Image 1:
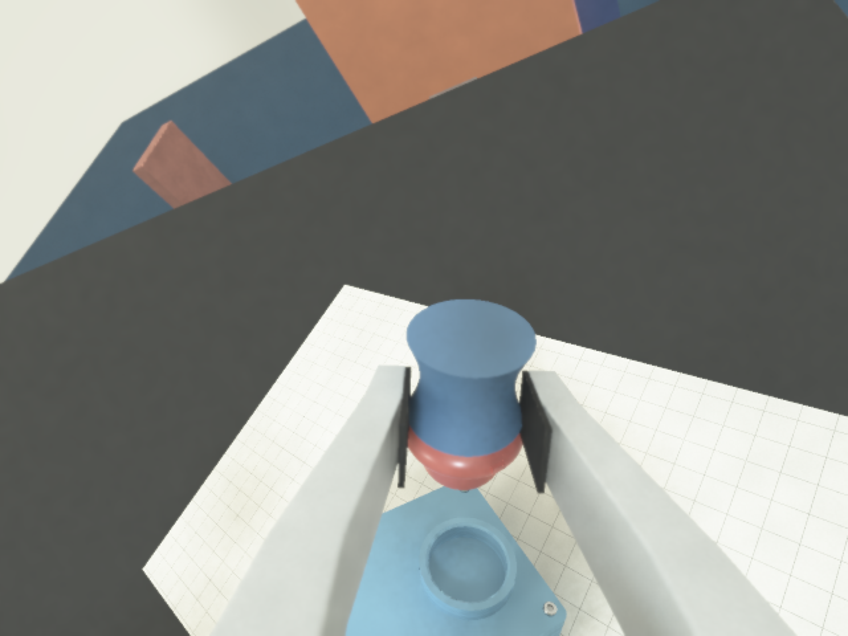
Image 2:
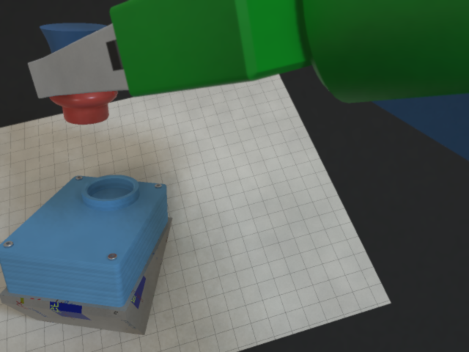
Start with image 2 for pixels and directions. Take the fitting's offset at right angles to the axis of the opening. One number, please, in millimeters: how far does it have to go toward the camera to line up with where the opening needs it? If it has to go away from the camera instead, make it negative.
+5 mm

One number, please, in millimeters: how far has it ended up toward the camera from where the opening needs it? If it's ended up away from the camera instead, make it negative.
-5 mm

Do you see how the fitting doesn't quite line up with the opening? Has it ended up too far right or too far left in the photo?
It's ended up too far left.

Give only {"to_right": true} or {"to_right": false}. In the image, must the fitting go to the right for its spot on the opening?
{"to_right": true}
